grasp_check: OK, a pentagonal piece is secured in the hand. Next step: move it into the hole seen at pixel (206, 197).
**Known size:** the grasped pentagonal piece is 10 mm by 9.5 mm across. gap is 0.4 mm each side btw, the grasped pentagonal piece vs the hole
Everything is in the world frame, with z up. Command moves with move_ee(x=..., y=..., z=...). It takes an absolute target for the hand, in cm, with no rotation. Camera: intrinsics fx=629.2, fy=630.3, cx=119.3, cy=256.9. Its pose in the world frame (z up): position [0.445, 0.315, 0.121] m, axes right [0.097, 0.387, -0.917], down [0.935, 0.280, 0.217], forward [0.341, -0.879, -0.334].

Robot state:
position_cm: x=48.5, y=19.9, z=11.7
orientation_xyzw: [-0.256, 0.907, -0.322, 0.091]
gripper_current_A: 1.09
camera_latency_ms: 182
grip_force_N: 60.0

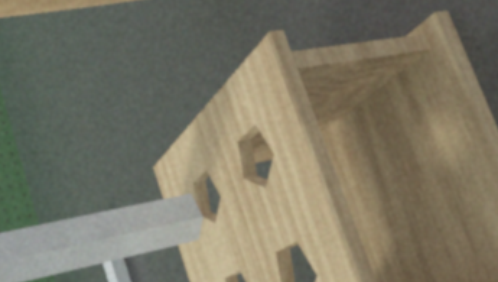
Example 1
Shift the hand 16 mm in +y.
move_ee(x=48.5, y=21.5, z=11.7)
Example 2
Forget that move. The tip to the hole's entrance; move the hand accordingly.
move_ee(x=47.9, y=20.6, z=11.7)
